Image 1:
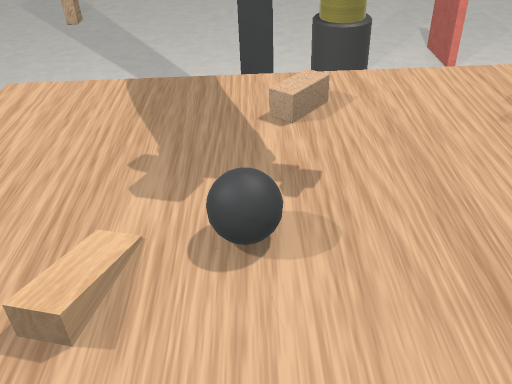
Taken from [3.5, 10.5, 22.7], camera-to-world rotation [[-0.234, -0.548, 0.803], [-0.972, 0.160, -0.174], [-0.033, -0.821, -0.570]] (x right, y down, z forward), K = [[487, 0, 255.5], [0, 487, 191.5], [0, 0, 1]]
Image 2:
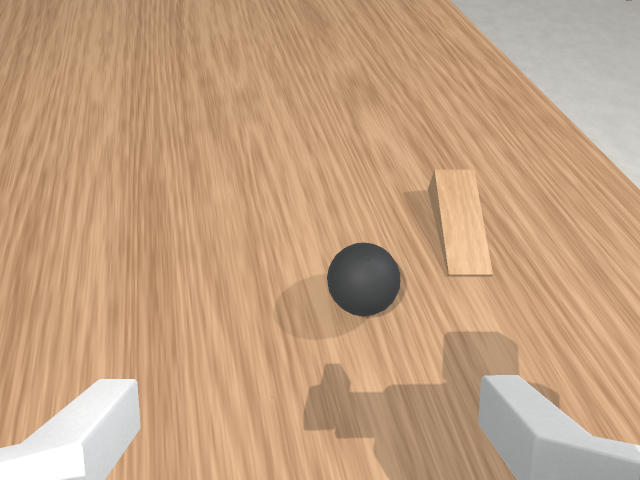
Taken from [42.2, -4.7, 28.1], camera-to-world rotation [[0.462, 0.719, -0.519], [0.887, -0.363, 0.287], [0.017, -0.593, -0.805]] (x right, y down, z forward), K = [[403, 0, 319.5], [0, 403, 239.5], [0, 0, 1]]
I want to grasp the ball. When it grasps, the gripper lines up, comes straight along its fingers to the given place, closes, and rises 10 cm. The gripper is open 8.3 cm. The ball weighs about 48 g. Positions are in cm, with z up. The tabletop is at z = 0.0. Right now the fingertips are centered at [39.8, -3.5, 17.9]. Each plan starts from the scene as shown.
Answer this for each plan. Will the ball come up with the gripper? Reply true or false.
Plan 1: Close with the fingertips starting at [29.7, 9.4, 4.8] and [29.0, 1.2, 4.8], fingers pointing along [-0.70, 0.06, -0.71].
false
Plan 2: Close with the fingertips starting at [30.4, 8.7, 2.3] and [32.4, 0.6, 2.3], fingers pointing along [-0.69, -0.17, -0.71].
true
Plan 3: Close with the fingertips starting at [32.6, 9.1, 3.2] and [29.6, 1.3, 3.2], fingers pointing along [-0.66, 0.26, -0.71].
true
